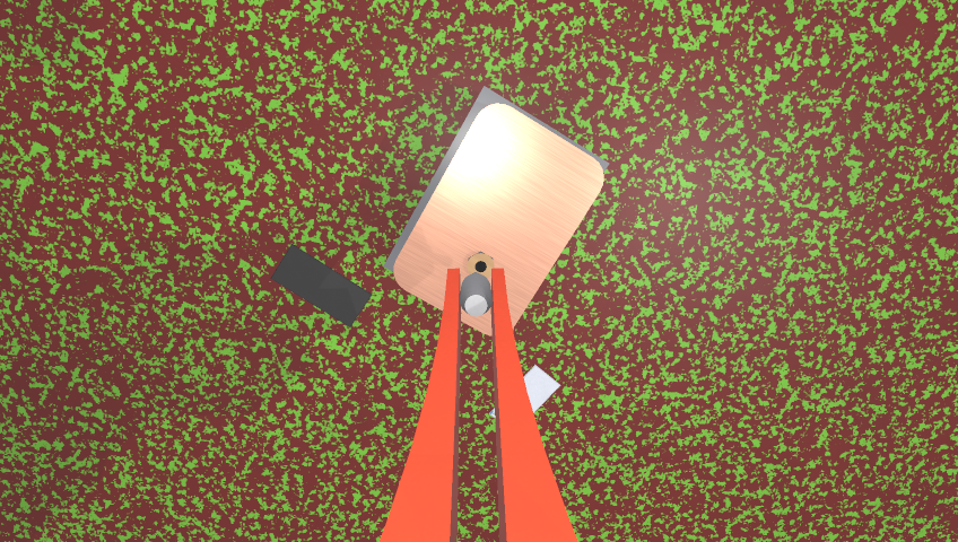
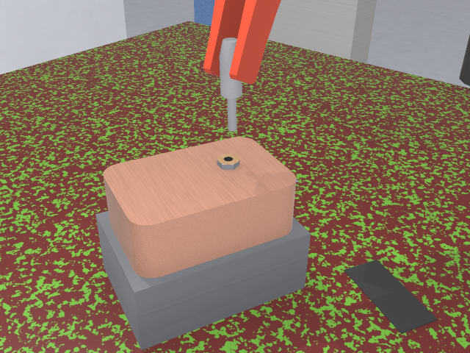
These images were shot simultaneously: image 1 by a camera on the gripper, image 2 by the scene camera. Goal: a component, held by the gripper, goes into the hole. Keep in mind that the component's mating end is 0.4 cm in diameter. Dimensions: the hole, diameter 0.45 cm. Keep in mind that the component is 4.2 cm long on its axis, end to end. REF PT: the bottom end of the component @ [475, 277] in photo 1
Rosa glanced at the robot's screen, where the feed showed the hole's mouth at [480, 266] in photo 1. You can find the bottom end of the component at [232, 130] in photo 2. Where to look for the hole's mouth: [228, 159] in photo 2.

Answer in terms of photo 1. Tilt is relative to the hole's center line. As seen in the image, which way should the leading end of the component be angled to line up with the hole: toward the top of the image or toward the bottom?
top
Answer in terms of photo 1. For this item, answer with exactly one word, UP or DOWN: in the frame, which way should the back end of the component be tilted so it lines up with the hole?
DOWN
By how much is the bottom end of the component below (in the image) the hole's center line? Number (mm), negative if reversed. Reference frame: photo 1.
0.3
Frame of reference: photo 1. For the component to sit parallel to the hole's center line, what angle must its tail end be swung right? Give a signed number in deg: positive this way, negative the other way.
0
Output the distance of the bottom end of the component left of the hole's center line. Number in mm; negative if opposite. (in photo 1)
1.9
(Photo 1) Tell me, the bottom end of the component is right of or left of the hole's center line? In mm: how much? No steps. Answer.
1.9 mm left
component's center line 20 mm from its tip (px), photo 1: [475, 289]
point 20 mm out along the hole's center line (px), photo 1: [481, 280]
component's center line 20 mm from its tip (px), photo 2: [231, 89]
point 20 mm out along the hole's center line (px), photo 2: [228, 120]
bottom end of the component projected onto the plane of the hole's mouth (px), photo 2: [232, 159]
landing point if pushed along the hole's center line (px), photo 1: [475, 267]
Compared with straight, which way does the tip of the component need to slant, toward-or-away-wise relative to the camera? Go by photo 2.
Toward the camera
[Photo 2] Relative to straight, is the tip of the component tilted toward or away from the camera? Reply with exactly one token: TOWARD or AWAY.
AWAY
